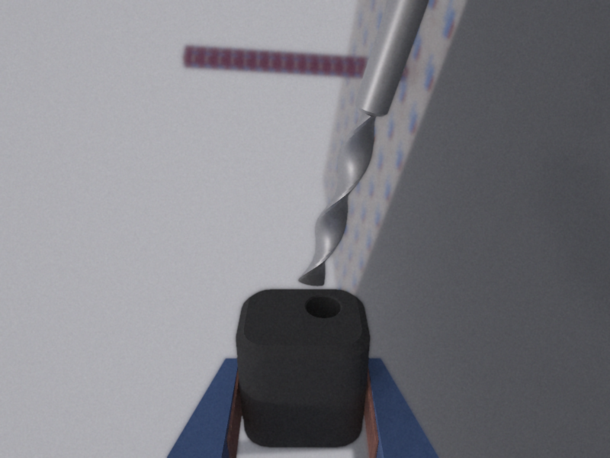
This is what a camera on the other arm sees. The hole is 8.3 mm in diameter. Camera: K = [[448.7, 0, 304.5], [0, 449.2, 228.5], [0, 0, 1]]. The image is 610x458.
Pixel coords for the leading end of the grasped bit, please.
(311, 282)
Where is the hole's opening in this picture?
(323, 306)
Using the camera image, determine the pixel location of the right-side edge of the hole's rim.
(340, 306)
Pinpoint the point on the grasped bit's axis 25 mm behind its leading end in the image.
(342, 190)
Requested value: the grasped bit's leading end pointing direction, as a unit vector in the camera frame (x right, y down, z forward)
[-0.26, 0.84, 0.48]
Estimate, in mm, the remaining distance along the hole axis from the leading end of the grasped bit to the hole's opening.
4 mm
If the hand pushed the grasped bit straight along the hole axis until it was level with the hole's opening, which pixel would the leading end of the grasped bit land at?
(311, 297)
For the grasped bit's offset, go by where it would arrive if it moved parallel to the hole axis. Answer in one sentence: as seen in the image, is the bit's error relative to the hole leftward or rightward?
Its error is leftward.
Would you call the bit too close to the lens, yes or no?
No
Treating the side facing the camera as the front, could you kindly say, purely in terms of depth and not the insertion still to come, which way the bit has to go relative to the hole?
Toward the front
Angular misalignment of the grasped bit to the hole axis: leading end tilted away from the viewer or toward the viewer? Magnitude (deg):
1.2 degrees away
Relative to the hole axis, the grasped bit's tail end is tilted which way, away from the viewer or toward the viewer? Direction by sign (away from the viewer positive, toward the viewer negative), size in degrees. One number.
-1.2
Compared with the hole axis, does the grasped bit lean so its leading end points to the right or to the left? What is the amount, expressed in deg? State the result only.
15.3 degrees left
